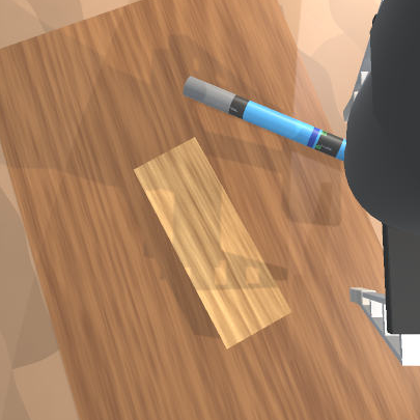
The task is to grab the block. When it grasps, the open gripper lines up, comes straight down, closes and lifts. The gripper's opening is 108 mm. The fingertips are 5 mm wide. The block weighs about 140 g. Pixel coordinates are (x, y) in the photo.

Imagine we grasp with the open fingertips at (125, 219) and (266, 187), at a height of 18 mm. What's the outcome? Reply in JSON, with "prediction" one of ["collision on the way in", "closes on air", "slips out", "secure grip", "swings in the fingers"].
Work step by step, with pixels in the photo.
Way in: clear.
The fingers overlap it by 15 mm from their tips.
Width at the pads: 52 mm
Once gripped, the pads press on it about 15° from head-on.
Weight: about 140 g
Center of mass: (212, 240), 30 mm horizontally from the middle of where it's gripped
The pads can hold that.
Answer: {"prediction": "secure grip"}
